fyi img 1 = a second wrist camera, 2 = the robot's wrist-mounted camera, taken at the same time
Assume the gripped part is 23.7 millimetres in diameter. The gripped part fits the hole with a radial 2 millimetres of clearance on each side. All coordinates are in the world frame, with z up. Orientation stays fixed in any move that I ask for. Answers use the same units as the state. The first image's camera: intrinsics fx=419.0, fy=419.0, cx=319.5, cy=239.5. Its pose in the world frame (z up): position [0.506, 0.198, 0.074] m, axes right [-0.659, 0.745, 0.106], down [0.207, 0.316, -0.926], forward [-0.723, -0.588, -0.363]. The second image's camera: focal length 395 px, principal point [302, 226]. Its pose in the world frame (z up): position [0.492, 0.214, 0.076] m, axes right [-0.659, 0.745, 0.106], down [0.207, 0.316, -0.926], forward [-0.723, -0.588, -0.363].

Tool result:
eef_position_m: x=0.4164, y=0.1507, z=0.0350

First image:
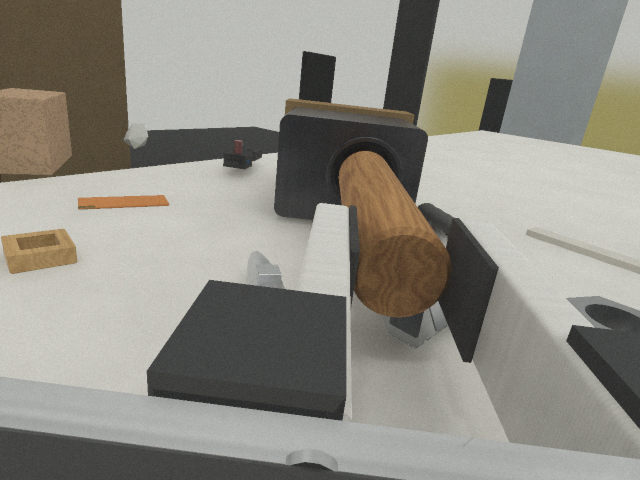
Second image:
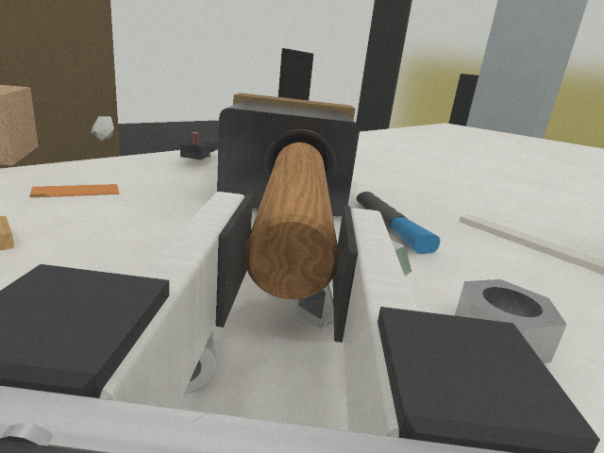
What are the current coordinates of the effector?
x=0.4164, y=0.1507, z=0.0350
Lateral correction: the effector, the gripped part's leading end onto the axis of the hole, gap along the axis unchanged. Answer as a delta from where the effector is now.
x=-0.0002, y=0.0003, z=-0.0003
